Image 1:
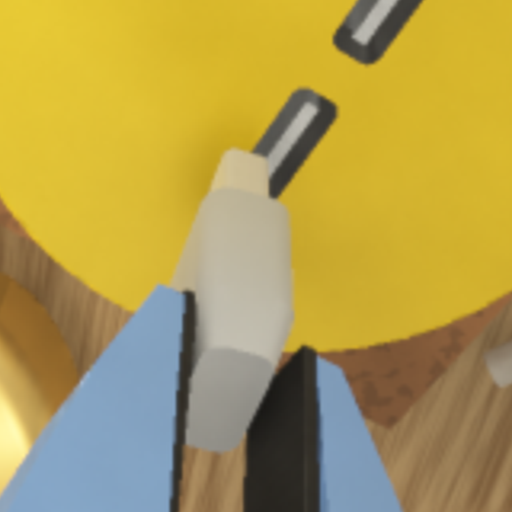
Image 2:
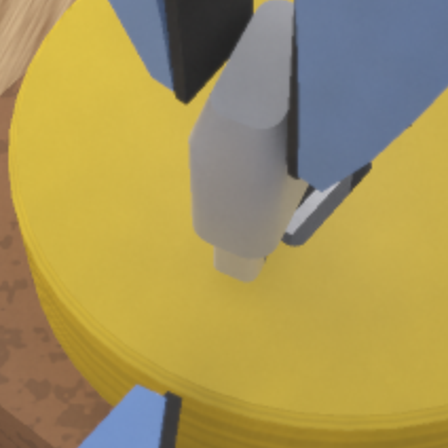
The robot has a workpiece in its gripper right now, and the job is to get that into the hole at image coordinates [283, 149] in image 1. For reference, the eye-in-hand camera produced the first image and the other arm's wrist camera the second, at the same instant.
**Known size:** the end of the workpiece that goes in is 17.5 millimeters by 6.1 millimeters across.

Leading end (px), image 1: (228, 203)
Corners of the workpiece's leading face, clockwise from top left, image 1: (226, 145), (271, 157), (229, 258), (187, 246)
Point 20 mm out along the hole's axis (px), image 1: (283, 226)
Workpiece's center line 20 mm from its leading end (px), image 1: (224, 303)
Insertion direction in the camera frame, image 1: [0.10, -0.48, 0.87]
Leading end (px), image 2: (259, 221)
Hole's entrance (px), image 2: (317, 193)
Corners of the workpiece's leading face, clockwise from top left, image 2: (265, 159), (308, 176), (252, 286), (209, 268)
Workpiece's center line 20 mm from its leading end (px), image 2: (264, 141)
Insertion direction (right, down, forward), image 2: [0.02, 0.51, 0.86]
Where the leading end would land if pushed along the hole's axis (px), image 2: (259, 231)
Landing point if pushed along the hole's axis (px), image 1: (228, 195)
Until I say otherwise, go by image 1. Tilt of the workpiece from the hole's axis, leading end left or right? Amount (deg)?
Left, 1 degree
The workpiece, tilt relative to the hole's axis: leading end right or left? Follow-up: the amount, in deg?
Left, 1 degree
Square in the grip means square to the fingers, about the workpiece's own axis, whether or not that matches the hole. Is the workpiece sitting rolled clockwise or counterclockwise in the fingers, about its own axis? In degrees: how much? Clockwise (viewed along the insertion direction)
Counterclockwise, 13 degrees
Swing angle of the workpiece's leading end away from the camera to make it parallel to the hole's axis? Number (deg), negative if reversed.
7
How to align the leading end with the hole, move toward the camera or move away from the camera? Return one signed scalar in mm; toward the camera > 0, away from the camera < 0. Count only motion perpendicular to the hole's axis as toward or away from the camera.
7.2
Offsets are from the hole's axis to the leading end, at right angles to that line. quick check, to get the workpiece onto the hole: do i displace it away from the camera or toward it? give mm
toward the camera, 7.2 mm
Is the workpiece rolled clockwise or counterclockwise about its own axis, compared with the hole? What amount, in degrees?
Counterclockwise, 13 degrees
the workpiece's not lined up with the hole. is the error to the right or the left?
to the left
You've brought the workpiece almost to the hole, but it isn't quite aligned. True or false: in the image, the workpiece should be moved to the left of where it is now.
False
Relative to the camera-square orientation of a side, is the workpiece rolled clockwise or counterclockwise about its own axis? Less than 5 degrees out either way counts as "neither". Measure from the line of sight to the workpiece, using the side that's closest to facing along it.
Clockwise
